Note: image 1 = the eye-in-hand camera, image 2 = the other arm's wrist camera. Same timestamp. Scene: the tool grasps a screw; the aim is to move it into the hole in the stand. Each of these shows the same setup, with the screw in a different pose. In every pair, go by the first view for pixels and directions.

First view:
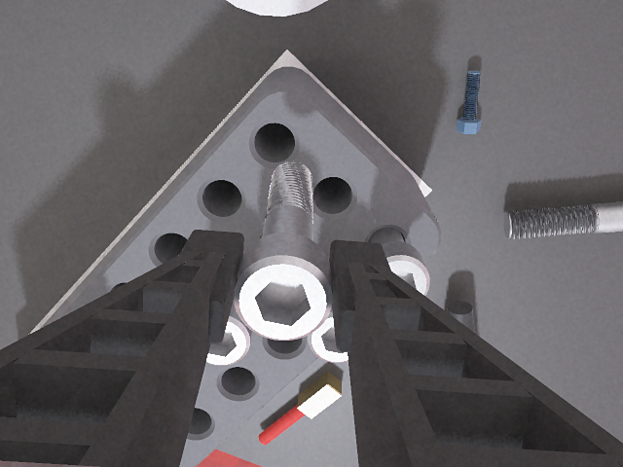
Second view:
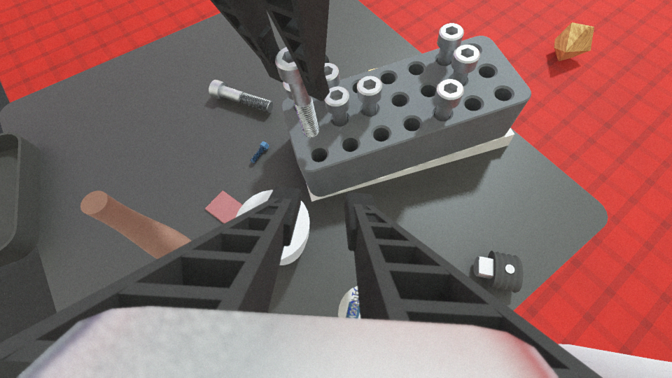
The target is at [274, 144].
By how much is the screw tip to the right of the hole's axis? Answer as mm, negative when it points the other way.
+6.7
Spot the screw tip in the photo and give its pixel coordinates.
[292, 179]

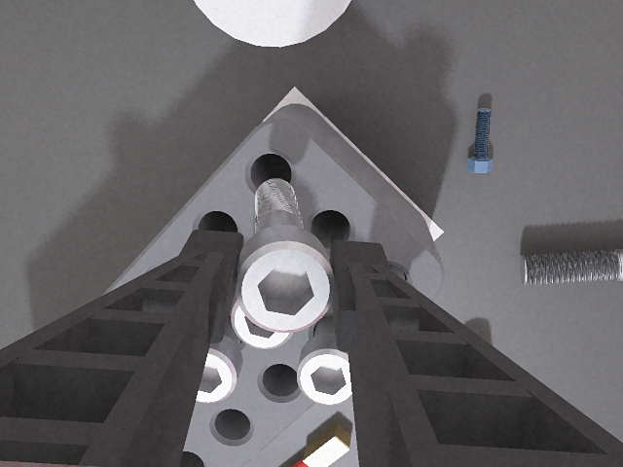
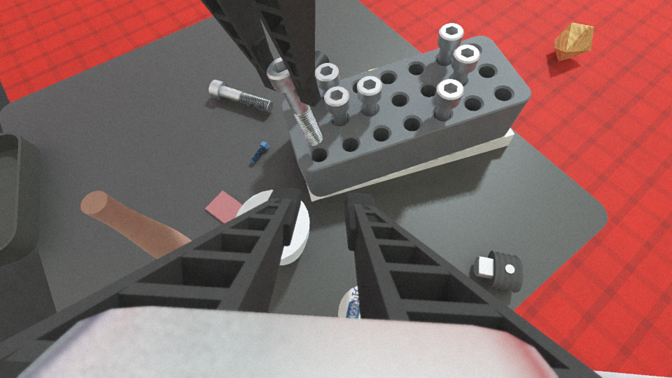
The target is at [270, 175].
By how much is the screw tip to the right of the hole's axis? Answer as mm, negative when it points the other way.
+3.2
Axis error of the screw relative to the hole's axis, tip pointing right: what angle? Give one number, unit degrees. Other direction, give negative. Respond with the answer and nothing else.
-9
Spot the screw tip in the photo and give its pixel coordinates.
[275, 197]

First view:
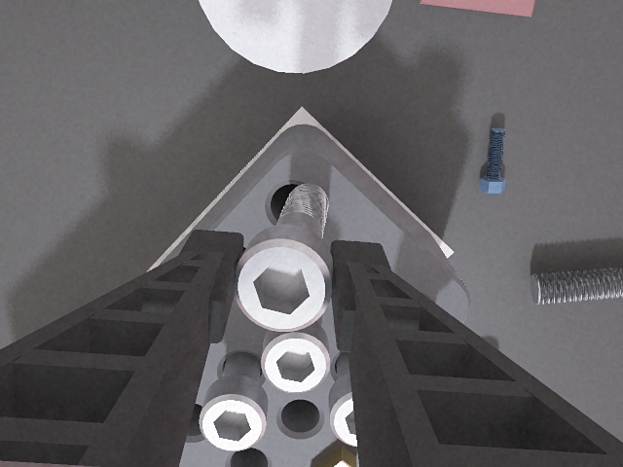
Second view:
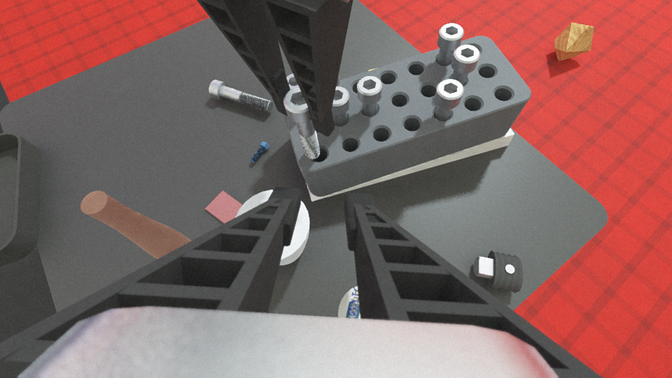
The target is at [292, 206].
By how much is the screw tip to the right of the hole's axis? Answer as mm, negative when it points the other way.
+4.7
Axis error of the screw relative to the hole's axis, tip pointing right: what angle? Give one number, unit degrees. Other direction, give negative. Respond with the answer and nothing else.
+5
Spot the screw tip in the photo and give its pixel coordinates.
[308, 202]

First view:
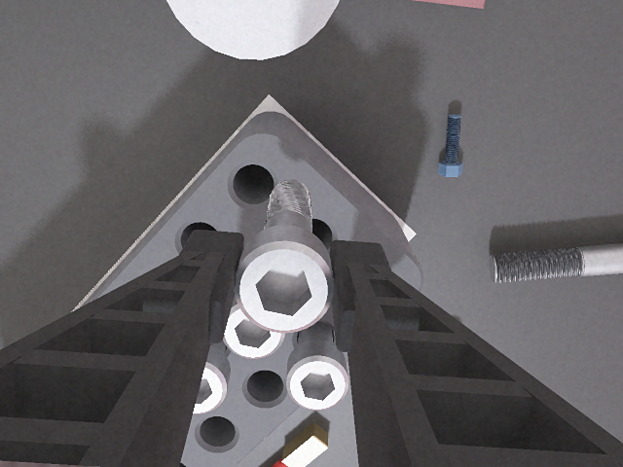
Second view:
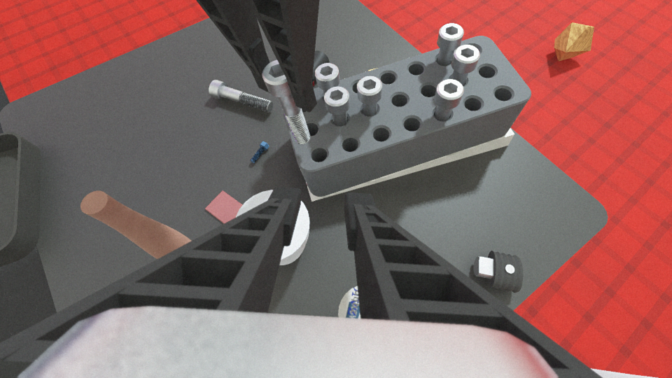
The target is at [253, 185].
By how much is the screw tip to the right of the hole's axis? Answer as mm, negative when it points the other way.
+12.0
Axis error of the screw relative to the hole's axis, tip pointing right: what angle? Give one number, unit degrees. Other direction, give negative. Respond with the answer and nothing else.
0
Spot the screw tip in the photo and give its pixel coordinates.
[290, 198]

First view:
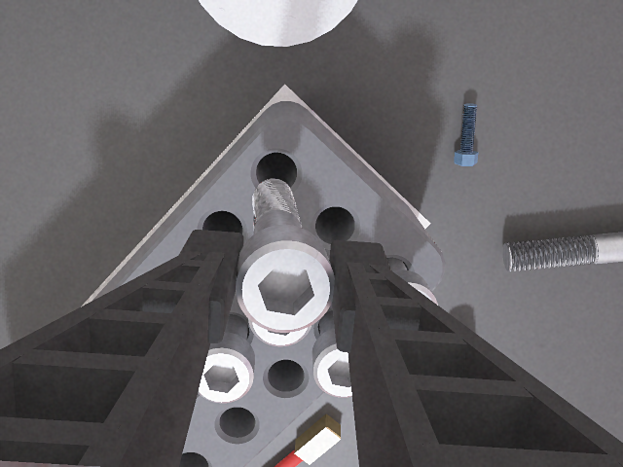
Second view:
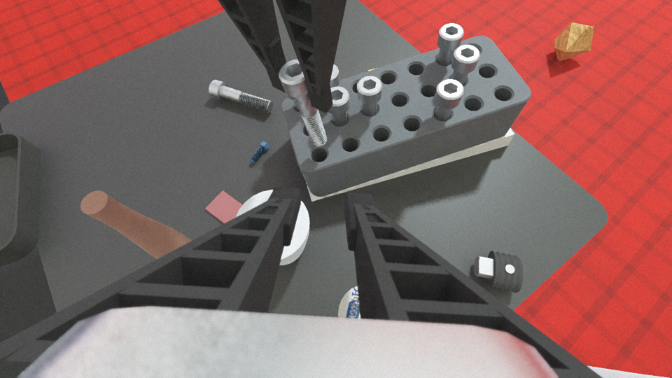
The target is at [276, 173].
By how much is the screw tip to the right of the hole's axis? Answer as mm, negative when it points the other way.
-0.8
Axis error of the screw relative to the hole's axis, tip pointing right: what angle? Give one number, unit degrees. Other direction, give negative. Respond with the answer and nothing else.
-3
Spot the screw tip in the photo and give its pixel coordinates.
[273, 197]

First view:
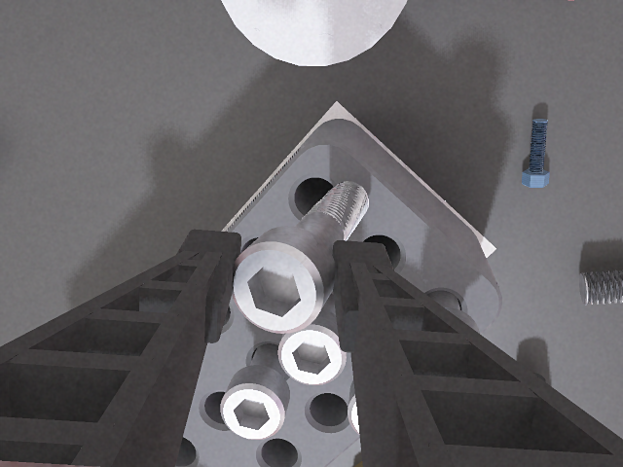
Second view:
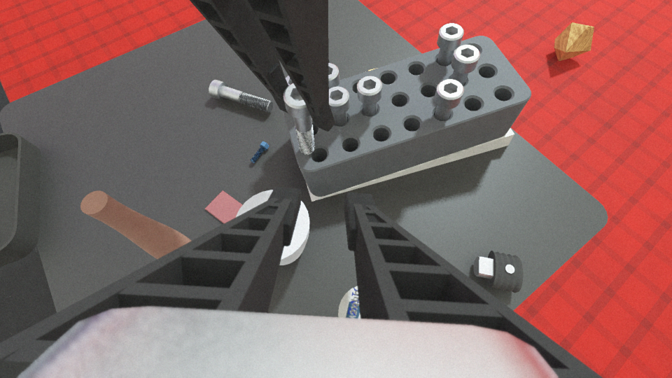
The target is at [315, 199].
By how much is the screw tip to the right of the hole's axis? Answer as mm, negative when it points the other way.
+9.3
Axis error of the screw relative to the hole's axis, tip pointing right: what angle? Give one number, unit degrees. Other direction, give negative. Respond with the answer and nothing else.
+8
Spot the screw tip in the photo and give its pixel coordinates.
[349, 200]
